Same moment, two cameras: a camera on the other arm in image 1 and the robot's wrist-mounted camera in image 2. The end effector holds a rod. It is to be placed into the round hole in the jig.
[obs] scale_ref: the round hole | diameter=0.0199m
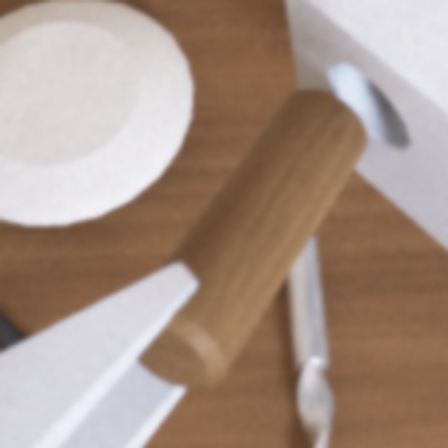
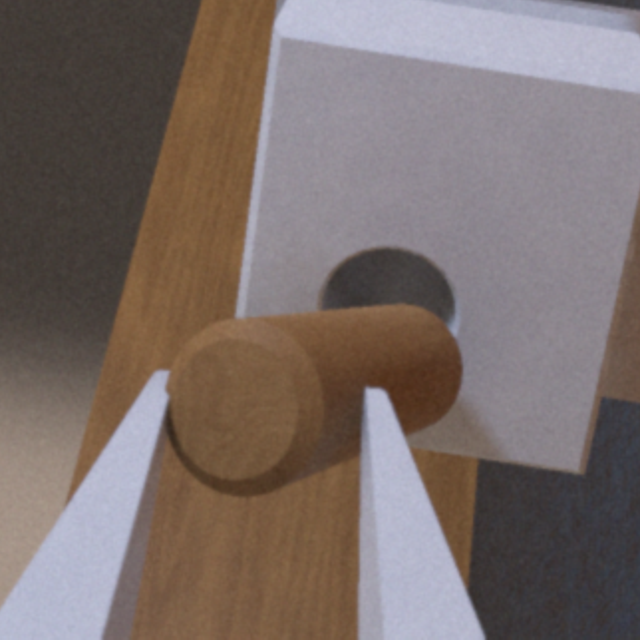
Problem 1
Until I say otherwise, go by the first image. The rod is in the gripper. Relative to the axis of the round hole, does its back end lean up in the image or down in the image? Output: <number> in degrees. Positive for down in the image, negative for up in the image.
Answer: 10
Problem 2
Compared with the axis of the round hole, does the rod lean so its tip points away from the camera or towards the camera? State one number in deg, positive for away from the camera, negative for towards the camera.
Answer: 26
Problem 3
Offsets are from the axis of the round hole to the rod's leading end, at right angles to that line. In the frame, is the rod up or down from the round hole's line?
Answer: It's up from the line in the frame.
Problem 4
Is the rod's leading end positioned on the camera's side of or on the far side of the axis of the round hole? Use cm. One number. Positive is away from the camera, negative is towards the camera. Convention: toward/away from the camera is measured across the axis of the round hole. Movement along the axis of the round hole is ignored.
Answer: 0.53
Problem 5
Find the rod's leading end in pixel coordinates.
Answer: [328, 120]
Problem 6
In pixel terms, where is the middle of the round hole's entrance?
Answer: [368, 107]
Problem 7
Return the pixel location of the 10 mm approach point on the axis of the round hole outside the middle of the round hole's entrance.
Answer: [330, 141]
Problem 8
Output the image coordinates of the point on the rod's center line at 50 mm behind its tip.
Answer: [200, 308]
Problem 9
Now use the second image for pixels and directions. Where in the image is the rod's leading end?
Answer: [406, 367]
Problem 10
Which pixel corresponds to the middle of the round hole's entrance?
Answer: [388, 313]
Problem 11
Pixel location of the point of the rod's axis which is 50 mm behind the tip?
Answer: [273, 399]
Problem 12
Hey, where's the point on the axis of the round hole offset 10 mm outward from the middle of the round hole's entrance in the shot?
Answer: [385, 344]
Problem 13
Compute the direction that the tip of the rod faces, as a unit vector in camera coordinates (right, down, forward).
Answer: [0.32, 0.13, 0.94]
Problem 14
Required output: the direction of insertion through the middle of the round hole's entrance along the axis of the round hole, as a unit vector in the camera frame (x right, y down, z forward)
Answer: [0.05, -0.28, 0.96]
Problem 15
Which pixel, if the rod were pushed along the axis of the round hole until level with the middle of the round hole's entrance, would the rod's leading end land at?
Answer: [406, 348]
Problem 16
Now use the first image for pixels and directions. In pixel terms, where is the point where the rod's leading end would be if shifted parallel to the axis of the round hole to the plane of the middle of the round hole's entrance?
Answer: [350, 101]
